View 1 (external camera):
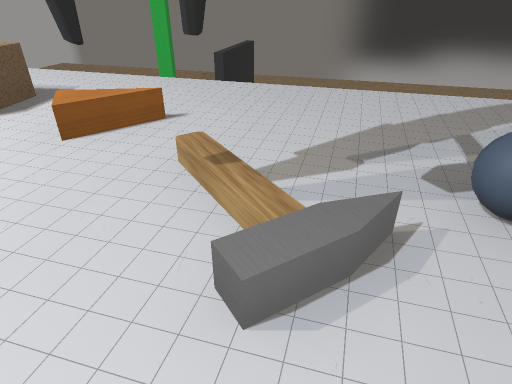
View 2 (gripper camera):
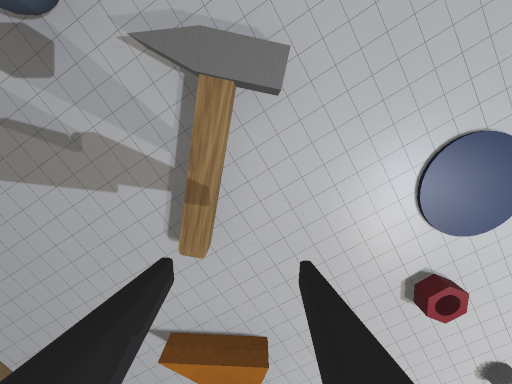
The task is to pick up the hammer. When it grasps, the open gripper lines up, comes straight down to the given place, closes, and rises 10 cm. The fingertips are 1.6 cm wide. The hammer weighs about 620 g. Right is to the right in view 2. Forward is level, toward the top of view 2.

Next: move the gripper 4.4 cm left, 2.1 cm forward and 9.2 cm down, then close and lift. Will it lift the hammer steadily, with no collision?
No

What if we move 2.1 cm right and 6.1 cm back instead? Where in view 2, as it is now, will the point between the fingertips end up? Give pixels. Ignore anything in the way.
[274, 360]

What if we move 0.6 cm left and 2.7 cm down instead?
[230, 245]

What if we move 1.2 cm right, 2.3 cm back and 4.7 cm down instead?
[258, 259]

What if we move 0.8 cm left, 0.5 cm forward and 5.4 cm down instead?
[231, 221]

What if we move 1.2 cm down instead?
[238, 258]

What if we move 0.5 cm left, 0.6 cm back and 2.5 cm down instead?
[232, 256]

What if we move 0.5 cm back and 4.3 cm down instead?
[241, 241]

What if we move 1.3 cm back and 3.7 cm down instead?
[241, 255]
